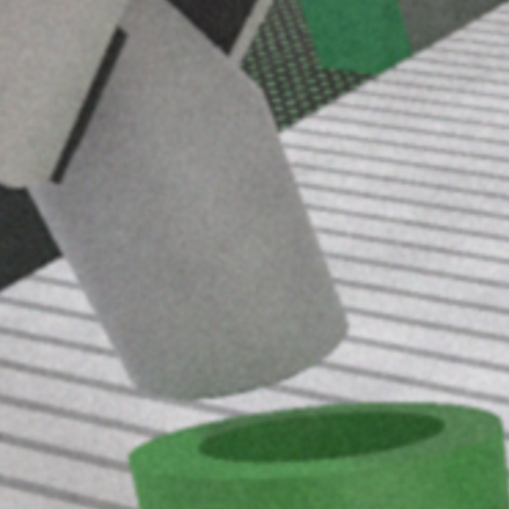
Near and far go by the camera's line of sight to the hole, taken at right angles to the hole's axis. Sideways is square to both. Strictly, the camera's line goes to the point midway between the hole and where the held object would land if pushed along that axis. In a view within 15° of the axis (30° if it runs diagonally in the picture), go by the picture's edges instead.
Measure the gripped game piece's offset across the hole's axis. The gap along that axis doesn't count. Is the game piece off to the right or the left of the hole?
It's off to the left.

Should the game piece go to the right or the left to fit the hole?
It should go to the right.

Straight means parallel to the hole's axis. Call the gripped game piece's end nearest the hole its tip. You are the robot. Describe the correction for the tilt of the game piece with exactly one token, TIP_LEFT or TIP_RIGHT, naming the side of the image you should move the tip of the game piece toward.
TIP_LEFT

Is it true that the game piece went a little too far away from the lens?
Yes

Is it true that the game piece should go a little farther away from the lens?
No

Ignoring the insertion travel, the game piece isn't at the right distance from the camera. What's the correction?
Bring it closer to the camera.

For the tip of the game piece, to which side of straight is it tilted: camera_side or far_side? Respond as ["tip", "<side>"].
["tip", "far_side"]

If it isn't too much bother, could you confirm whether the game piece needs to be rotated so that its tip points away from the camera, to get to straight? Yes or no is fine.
No

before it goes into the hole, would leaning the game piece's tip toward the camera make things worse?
no
